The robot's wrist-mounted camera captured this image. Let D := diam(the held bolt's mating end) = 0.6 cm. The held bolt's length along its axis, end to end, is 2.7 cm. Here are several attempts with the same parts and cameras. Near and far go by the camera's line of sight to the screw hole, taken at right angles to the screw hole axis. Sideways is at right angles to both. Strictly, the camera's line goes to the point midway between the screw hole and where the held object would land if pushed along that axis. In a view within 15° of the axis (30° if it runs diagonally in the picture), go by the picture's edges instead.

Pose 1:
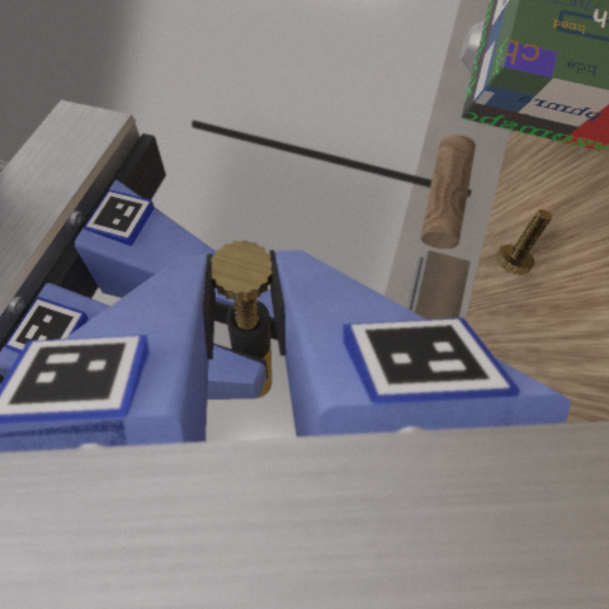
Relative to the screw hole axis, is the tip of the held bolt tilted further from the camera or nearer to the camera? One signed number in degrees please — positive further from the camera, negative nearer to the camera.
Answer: 0
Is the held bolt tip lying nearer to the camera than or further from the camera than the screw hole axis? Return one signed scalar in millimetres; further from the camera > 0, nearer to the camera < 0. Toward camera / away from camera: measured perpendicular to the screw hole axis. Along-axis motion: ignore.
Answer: -1.7
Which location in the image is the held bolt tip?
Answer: (247,320)
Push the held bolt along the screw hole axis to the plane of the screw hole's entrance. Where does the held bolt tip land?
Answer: (247,322)

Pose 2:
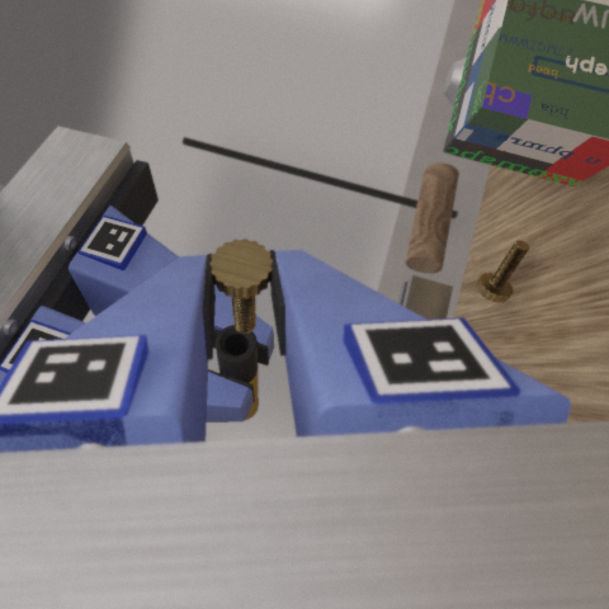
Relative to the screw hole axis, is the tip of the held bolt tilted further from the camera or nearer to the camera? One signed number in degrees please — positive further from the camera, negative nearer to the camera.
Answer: -3
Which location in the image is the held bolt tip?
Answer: (245,324)
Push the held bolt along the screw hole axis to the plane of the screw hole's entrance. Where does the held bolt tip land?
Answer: (246,342)

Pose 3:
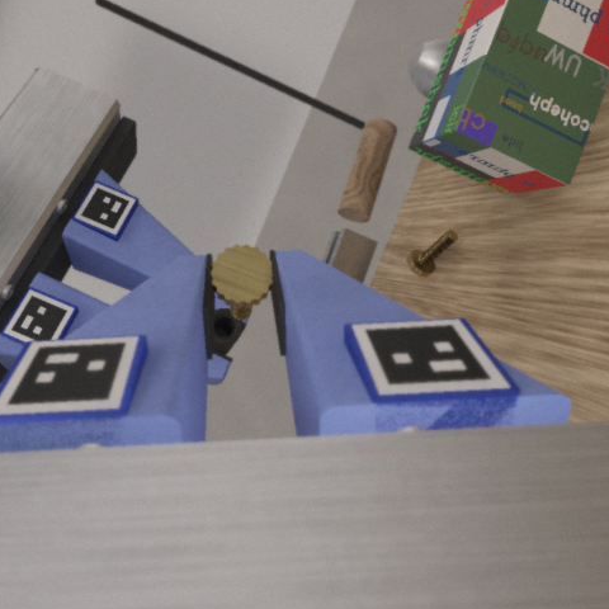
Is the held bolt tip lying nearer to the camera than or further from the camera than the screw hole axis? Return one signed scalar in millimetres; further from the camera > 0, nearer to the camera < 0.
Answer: -2.8
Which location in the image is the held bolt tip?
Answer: (241,309)
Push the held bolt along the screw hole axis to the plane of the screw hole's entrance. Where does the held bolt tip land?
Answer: (225,335)

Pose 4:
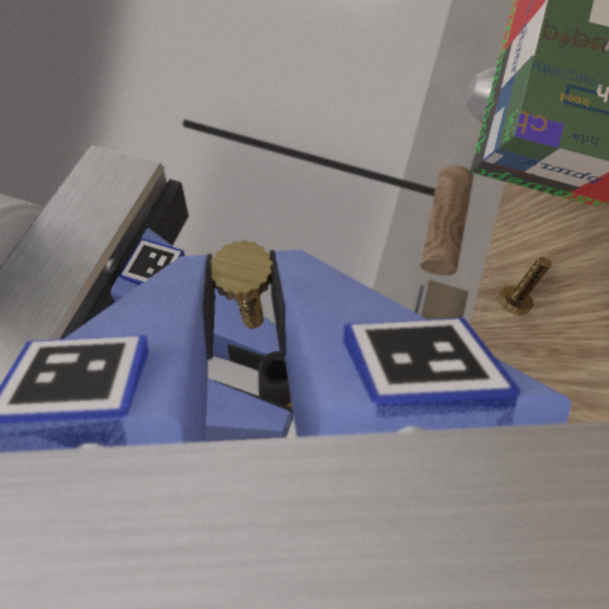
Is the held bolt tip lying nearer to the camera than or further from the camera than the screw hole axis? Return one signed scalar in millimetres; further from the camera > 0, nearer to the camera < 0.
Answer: +5.6
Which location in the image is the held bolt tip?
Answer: (253,319)
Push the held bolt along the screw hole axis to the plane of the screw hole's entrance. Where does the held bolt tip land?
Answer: (254,350)

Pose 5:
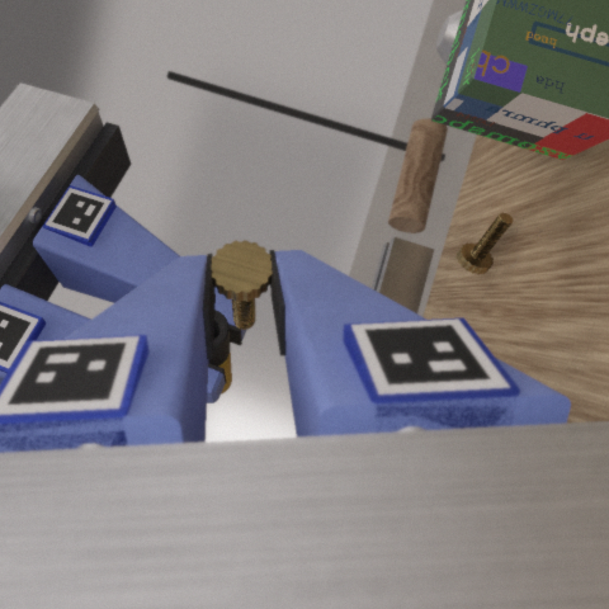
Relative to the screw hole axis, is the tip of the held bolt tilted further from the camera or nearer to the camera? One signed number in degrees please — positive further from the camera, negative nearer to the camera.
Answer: -5
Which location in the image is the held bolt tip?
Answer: (244,320)
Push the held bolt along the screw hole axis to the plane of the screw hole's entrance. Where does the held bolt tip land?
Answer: (244,325)

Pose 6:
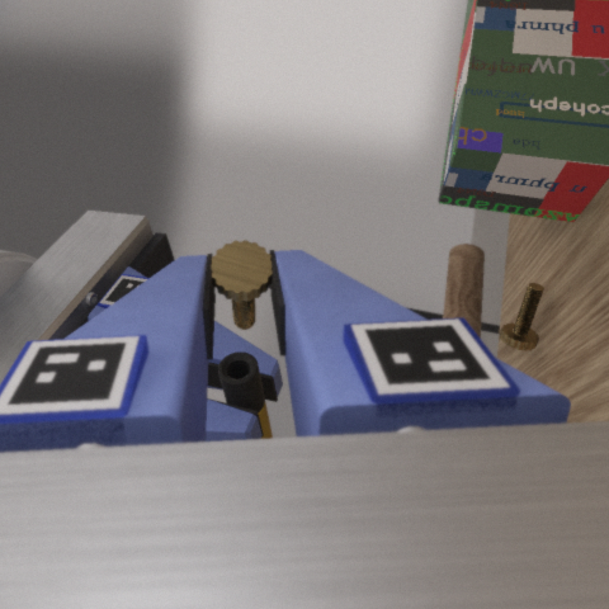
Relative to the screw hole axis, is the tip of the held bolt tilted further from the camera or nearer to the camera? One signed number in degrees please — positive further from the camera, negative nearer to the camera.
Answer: +18
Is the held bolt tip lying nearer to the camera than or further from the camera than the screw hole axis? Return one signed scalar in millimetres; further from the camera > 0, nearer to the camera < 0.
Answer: -0.9
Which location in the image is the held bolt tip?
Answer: (244,320)
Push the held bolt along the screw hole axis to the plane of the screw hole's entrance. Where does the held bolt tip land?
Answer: (254,365)

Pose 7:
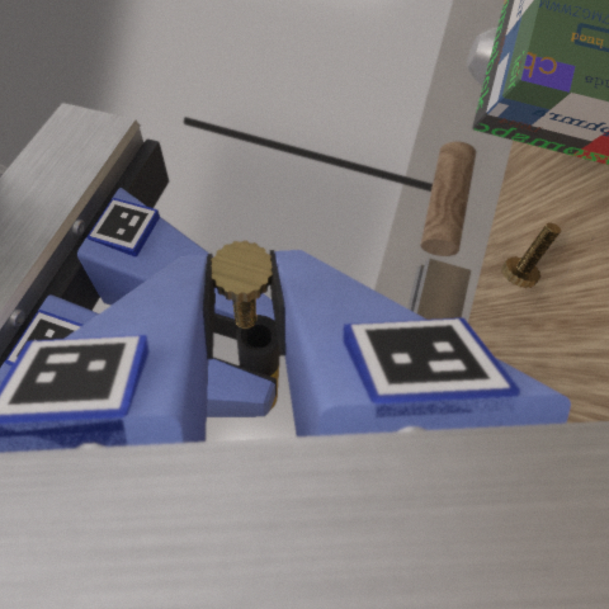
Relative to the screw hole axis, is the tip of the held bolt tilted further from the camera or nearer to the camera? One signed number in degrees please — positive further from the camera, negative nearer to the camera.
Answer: +1
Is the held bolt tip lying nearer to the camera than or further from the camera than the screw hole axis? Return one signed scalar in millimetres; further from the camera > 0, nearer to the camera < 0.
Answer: +4.5
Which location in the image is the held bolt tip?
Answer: (245,319)
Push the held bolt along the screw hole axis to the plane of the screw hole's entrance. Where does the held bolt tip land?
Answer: (245,319)
